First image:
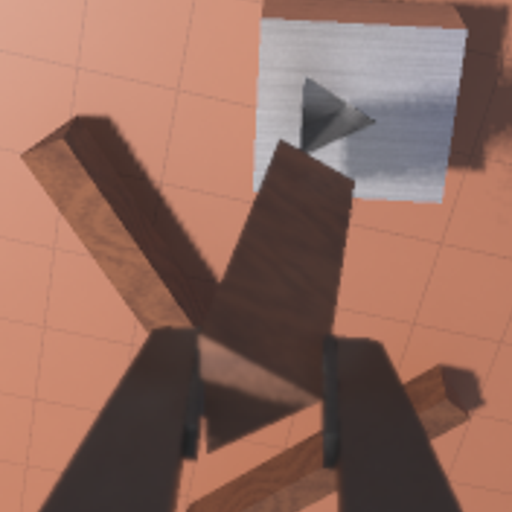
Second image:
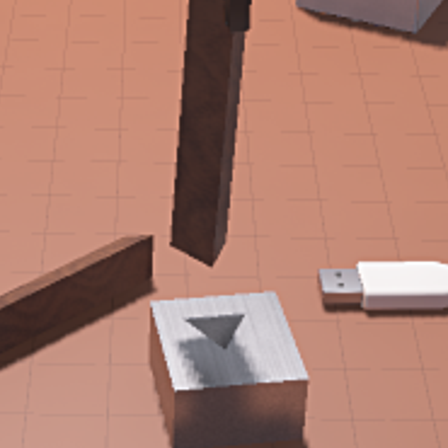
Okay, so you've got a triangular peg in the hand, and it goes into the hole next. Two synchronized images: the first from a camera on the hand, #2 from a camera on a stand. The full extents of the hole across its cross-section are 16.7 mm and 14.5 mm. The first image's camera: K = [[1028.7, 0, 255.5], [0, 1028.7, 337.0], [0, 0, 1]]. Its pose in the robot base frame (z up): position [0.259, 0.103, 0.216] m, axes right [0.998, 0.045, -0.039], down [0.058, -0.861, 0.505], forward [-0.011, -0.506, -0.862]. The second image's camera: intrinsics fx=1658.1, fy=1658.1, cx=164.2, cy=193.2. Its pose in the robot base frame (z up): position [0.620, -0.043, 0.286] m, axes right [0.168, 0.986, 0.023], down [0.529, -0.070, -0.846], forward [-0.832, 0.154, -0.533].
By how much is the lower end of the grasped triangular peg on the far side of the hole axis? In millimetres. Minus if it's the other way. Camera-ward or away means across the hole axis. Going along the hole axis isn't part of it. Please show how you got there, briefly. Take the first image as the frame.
The first image: leading end at [305, 180], hole at [326, 119]
The second image: leading end at [202, 251], hole at [218, 327]
Let g be the gap along the axis, d the offset away from the first image's camera, and s the offset to the right in the first image
s ≈ -4.4 mm
In the first image it looks 10.5 mm out along the axis: 0.32 g + 0.95 d + 0.03 s = 10.5
In the second image it looks 19.6 mm out along the axis: 0.8 g - 0.2 d - 0.57 s = 19.6
Solving: g = 22.3 mm, d = 3.7 mm
Answer: 3.7
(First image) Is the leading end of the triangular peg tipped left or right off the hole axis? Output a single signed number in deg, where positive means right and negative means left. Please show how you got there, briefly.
Leading end at [305, 180]
50 mm back along its center line: [273, 291]
If it were straight, that would be at [306, 313]
The difference has a component of 32.1 px left
At about 7.17 px/mm, that's 32.1 / 7.17 = 4.5 mm
Its rear end leans asin(4.5 / 50) = 5° that way, so its leading end points right
Answer: 5
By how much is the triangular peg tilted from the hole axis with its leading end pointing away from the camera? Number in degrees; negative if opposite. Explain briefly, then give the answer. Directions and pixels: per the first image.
If it were straight, the triangular peg would be seen about 22° from end-on
It's seen about 19° from end-on
Its rear end leans 22 - 19 = 3° towards the camera, so its leading end points away from the camera
Answer: 3
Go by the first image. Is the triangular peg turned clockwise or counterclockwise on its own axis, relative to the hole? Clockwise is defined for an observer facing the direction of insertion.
Counterclockwise
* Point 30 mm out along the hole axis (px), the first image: [330, 175]
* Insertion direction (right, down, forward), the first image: [0.04, -0.50, 0.86]
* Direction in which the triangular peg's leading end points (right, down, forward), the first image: [0.13, -0.44, 0.89]
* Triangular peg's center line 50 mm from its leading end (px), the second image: [217, 76]
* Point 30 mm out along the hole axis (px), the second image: [222, 234]
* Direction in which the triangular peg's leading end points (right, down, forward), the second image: [-0.07, 0.90, 0.44]
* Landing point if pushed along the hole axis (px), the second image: [199, 319]
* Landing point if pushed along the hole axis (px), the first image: [305, 139]
